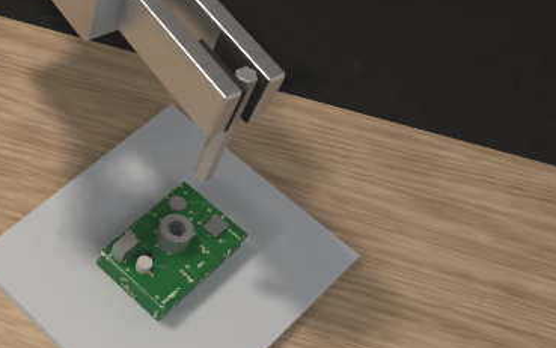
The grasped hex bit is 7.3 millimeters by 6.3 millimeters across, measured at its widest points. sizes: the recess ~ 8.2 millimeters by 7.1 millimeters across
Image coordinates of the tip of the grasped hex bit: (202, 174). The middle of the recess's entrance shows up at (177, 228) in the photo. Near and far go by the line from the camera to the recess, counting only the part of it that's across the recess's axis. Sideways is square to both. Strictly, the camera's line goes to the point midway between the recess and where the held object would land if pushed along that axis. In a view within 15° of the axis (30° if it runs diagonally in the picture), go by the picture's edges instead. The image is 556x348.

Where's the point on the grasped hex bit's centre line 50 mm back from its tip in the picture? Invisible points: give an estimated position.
(244, 79)
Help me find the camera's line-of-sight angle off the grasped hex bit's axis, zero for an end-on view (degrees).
41 deg
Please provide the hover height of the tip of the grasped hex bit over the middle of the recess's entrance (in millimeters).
41.5 mm
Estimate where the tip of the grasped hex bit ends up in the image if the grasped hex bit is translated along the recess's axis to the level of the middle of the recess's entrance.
(175, 230)
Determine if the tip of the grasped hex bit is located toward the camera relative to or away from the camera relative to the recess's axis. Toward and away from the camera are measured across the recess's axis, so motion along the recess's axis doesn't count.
Toward
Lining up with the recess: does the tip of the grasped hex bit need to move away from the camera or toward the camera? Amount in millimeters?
Away, 1.5 mm
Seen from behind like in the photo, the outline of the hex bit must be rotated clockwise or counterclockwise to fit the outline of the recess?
counterclockwise
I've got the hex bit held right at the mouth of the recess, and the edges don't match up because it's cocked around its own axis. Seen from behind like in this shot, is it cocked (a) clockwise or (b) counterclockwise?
a
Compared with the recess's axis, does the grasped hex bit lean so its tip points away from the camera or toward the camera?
Toward
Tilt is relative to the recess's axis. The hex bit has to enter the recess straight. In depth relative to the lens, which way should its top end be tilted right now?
Toward the lens
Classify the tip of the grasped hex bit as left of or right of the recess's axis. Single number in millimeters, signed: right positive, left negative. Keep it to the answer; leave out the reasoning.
-0.2
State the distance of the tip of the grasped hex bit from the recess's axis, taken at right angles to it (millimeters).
1.5 mm
